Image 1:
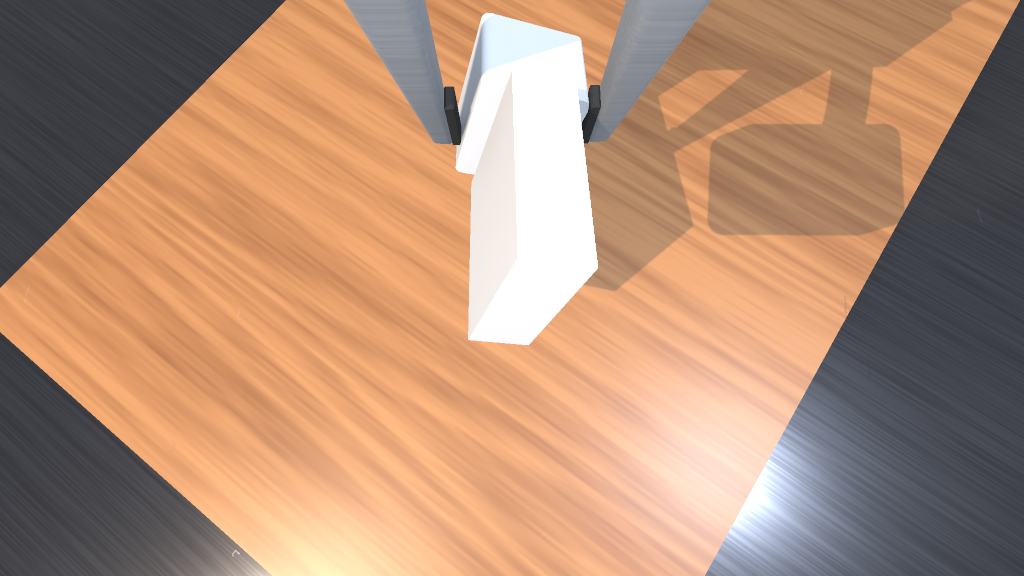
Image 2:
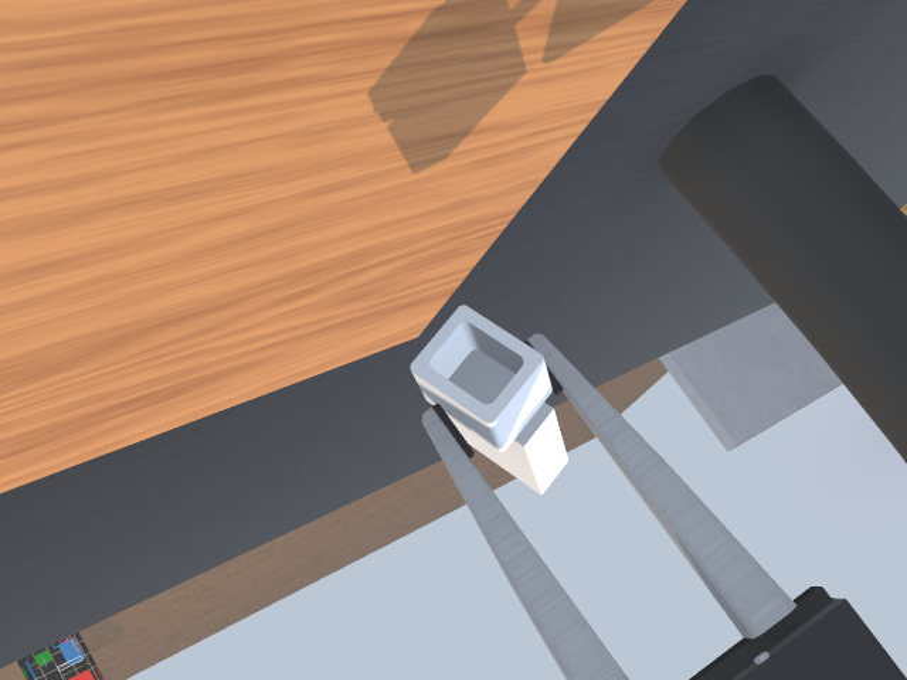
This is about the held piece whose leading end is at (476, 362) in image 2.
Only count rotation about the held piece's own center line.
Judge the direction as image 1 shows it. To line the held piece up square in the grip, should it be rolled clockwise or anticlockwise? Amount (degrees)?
anticlockwise, 17°
